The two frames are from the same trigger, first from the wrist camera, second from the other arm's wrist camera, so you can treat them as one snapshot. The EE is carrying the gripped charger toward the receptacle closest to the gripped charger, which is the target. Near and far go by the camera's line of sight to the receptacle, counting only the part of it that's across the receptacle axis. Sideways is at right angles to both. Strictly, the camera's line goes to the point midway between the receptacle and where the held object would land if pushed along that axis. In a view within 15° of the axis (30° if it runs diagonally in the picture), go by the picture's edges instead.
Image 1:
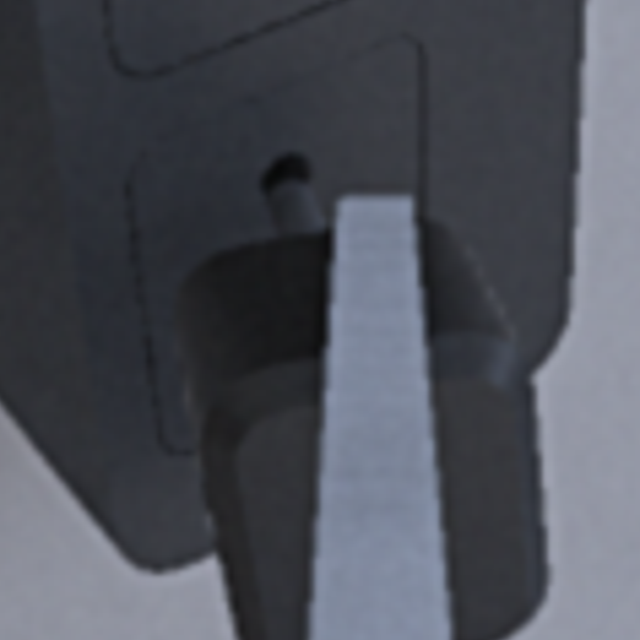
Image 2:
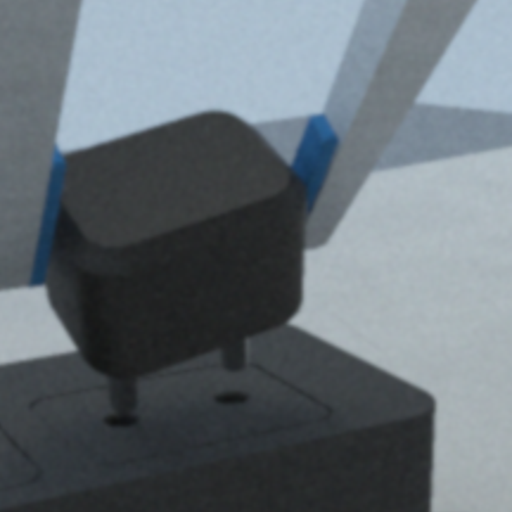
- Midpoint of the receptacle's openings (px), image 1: (290, 255)
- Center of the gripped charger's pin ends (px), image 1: (301, 285)
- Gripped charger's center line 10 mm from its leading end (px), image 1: (320, 342)
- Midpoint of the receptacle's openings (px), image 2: (178, 408)
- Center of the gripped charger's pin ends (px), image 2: (180, 384)
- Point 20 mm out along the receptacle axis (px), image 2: (171, 283)
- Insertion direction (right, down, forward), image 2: [0.04, 0.90, 0.44]
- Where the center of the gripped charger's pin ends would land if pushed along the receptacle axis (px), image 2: (181, 411)
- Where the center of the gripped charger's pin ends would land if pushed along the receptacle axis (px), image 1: (275, 260)
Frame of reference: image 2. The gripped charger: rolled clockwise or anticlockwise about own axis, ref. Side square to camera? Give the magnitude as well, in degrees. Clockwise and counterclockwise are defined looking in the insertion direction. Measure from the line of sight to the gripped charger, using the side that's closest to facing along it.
Anticlockwise, 23 degrees
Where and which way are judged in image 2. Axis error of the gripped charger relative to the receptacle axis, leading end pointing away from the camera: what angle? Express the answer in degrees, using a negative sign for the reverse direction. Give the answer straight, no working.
26
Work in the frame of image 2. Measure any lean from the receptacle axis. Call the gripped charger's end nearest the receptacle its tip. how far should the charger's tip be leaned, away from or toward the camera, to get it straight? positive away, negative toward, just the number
-26°
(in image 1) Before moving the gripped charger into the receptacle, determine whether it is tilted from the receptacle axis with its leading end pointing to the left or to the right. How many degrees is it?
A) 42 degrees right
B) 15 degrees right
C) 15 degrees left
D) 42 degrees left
B
